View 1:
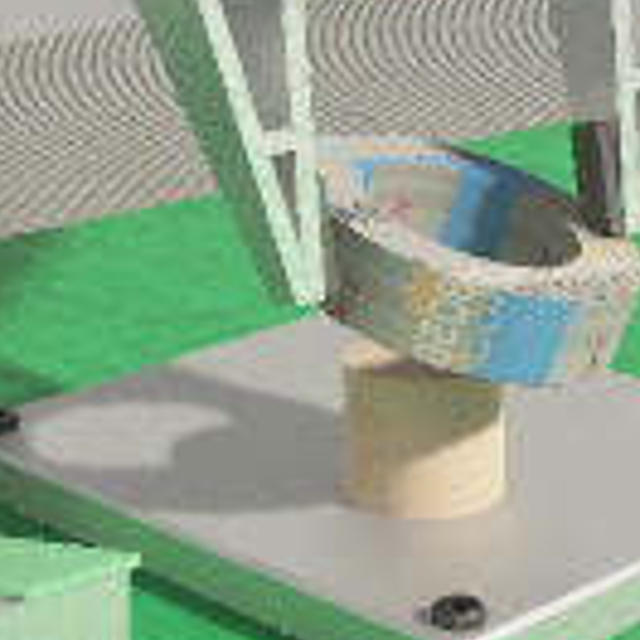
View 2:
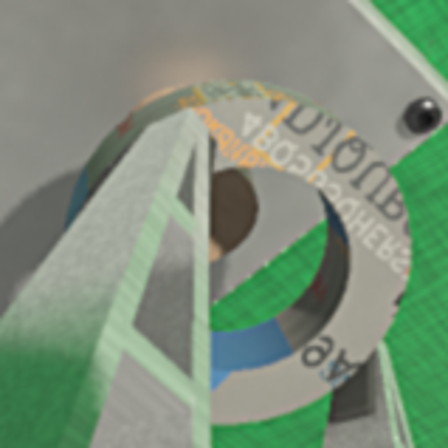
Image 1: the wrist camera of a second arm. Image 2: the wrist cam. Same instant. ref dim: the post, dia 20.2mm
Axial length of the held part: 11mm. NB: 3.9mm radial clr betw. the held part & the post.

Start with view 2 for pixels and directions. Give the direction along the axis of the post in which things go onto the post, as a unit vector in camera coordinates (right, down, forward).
[-0.12, -0.59, 0.80]
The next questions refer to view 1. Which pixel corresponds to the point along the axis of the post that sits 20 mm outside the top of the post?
(420, 200)
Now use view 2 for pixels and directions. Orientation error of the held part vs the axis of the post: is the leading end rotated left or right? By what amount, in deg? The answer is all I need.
Left, 7.2 degrees
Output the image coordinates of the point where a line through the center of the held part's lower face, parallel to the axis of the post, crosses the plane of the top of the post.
(221, 197)
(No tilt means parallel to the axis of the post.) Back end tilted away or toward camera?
toward
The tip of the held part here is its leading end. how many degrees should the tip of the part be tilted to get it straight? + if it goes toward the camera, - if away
+18.4°
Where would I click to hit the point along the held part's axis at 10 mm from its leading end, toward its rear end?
(242, 269)
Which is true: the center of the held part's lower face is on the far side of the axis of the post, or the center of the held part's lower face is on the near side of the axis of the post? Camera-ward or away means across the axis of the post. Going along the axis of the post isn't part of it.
Near side
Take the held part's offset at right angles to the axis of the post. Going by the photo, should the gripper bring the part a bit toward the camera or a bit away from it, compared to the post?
A bit away from the camera, 2.2 mm.
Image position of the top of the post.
(189, 213)
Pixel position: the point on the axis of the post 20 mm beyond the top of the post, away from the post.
(199, 311)
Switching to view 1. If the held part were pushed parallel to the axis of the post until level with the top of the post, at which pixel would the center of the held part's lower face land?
(444, 365)
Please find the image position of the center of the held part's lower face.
(443, 293)
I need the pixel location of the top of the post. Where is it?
(422, 354)
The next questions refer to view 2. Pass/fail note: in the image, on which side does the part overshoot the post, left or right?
Right
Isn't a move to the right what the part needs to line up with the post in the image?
No
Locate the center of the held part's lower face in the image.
(227, 240)
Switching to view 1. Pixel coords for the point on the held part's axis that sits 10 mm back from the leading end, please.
(469, 221)
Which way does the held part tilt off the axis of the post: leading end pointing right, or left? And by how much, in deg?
Left, 18.9 degrees
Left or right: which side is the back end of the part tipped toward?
Right
